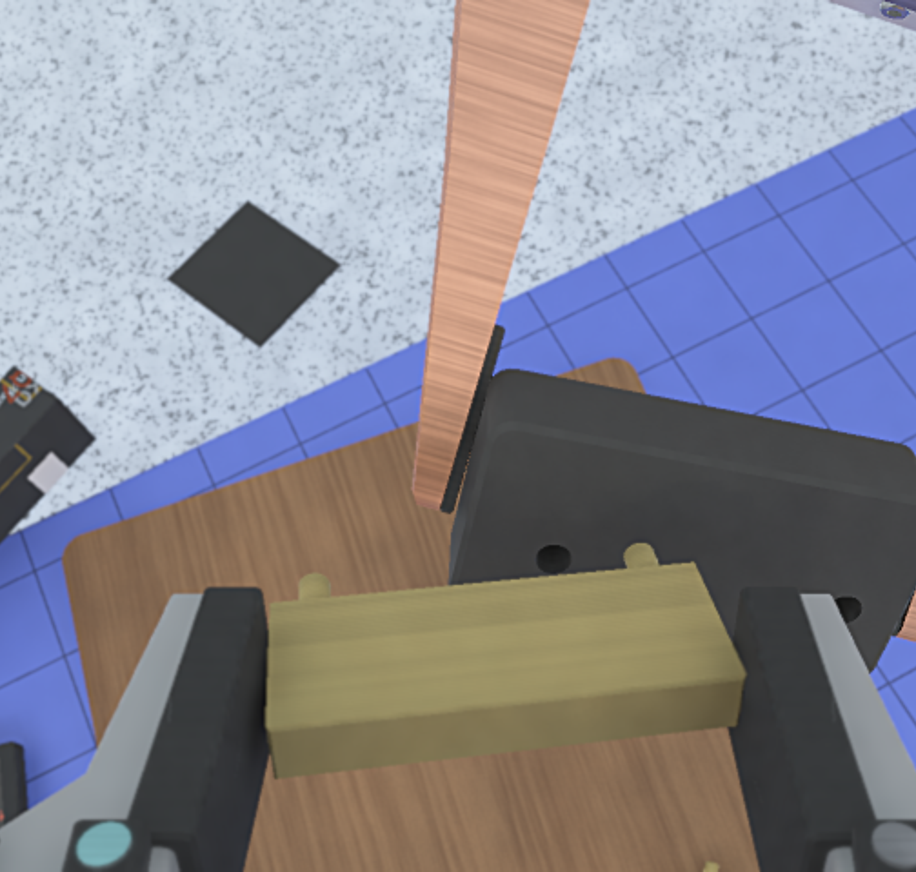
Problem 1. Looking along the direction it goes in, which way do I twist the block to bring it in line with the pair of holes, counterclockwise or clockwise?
Twist it 13° clockwise.
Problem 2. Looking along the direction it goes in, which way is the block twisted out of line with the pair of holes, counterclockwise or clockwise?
It's twisted 13° counterclockwise out of line.
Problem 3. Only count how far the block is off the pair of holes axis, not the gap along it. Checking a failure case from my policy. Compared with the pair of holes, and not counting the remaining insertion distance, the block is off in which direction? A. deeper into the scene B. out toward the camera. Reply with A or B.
B
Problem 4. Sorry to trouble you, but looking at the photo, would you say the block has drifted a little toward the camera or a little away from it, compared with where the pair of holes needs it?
toward
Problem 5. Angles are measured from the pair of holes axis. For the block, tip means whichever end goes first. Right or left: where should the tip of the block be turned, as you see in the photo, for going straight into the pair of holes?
right
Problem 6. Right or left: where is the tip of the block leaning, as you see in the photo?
left
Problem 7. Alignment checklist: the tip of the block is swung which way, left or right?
left
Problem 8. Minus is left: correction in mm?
30 mm
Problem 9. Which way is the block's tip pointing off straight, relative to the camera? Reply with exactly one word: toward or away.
toward
